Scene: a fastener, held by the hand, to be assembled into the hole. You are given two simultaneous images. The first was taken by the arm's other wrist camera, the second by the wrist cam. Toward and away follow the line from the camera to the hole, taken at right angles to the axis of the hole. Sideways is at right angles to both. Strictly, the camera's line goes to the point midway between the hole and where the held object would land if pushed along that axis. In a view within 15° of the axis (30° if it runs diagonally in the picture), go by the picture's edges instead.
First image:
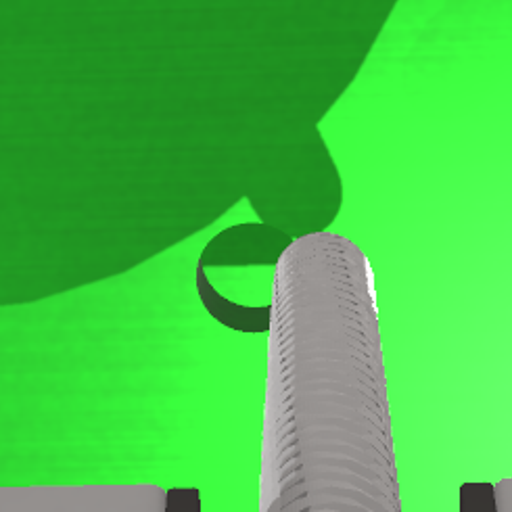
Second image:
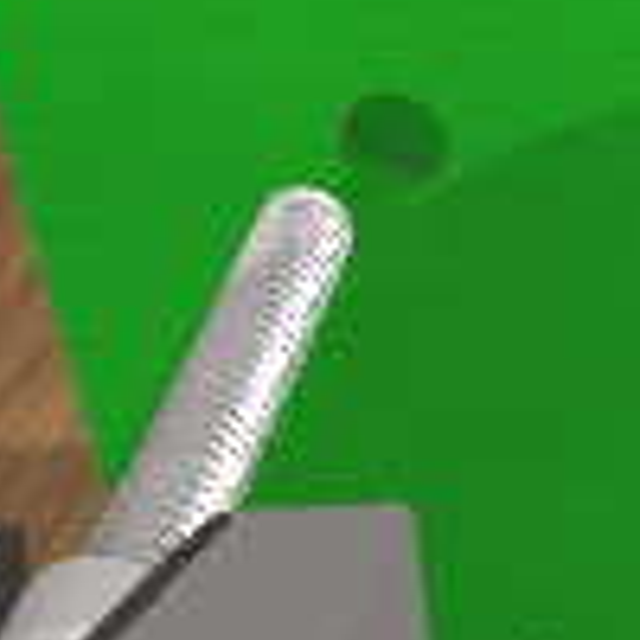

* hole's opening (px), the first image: (252, 277)
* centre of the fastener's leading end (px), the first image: (322, 278)
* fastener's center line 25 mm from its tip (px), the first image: (328, 461)
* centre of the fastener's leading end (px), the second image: (308, 227)
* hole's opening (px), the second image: (393, 143)
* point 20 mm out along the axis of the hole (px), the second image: (323, 304)
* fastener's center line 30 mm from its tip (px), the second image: (171, 514)
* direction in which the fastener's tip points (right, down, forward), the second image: [0.06, -0.50, 0.86]
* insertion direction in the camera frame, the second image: [0.06, -0.50, 0.86]
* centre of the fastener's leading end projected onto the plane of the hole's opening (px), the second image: (332, 176)
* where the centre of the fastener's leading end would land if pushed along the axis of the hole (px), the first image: (321, 243)

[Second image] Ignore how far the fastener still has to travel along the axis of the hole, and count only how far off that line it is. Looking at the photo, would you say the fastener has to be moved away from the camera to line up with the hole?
No

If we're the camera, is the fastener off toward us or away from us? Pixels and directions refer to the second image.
away from us

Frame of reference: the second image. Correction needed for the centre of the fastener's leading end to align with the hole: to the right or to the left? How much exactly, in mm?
right, 3 mm

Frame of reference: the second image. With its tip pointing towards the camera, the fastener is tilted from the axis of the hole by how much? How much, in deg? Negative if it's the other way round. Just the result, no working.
0

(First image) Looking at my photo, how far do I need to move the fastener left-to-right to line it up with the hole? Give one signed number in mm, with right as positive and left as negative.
-4 mm

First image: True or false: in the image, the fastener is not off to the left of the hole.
True
